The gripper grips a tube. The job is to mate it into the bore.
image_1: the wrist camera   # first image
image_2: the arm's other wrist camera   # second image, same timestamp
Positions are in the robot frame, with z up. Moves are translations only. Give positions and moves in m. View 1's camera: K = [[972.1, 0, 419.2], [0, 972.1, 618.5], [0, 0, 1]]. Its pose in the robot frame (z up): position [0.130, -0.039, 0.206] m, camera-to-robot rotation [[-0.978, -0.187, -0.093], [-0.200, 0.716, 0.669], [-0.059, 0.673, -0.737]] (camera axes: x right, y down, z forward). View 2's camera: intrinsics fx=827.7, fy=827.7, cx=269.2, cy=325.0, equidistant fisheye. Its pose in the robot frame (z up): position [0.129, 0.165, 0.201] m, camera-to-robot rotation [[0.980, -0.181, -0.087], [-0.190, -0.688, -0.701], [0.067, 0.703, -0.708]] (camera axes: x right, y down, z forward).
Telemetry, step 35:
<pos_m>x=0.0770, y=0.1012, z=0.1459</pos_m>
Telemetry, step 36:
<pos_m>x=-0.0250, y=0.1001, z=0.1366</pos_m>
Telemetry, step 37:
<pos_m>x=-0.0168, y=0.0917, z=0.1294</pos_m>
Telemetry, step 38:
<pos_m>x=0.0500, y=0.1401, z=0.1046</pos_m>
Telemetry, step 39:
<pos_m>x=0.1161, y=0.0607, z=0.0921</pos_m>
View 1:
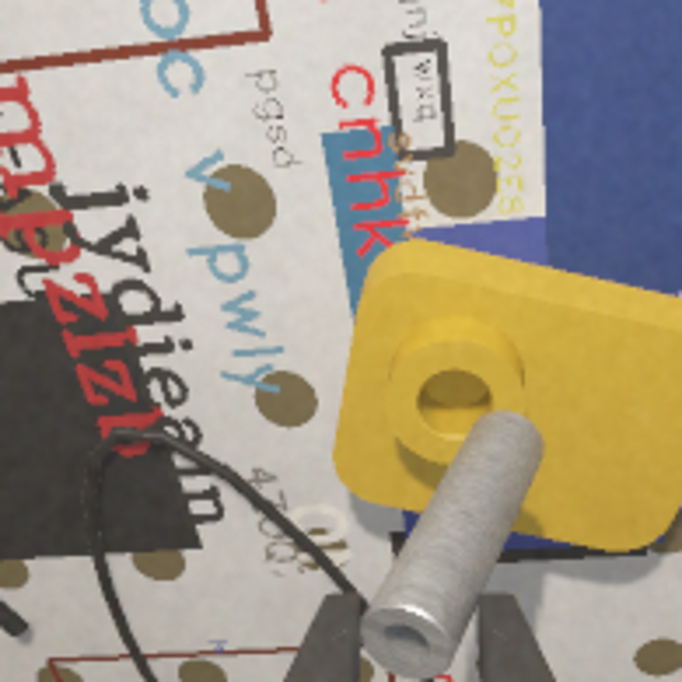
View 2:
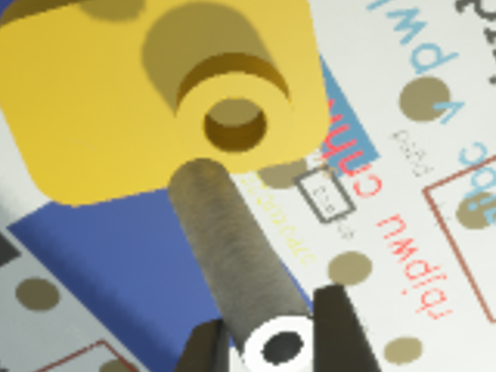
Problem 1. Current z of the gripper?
0.0921
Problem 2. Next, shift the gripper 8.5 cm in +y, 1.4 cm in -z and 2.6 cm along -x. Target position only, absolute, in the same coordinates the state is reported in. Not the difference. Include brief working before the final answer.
Now at x=0.1161, y=0.0607, z=0.0921
Move by x=-0.0260, y=0.0850, z=-0.0140
x: 0.1161 - 0.0260 = 0.0901
y: 0.0607 + 0.0850 = 0.1457
z: 0.0921 - 0.0140 = 0.0781
=> x=0.0901, y=0.1457, z=0.0781
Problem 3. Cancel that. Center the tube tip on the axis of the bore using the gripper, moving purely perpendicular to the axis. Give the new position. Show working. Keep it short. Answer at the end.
Now at x=0.1161, y=0.0607, z=0.0921
Move by x=0.0097, y=0.0037, z=0.0000
x: 0.1161 + 0.0097 = 0.1258
y: 0.0607 + 0.0037 = 0.0644
z: 0.0921 + 0.0000 = 0.0921
=> x=0.1258, y=0.0644, z=0.0921
